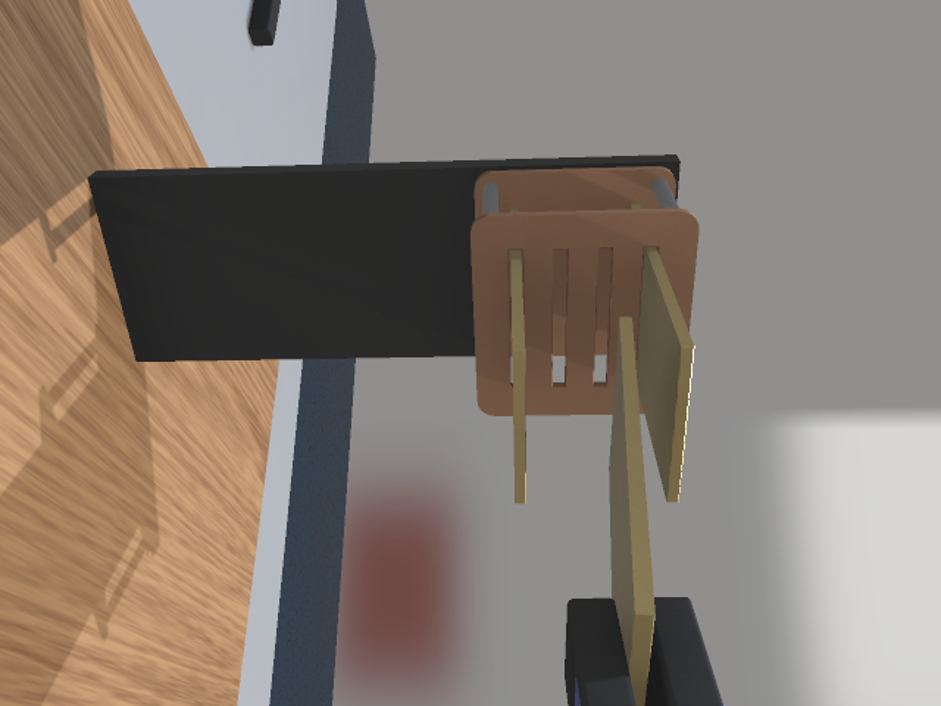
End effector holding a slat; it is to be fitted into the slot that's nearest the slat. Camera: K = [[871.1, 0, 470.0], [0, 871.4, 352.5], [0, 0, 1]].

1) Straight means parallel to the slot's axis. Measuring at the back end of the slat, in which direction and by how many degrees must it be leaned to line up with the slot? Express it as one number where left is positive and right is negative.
-5°

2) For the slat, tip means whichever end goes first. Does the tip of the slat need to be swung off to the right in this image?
No.

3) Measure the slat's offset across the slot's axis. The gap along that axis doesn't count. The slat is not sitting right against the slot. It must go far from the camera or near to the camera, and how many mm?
Far from the camera, by 1.2 mm.

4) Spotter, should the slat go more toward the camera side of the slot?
No

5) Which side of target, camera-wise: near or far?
Near.
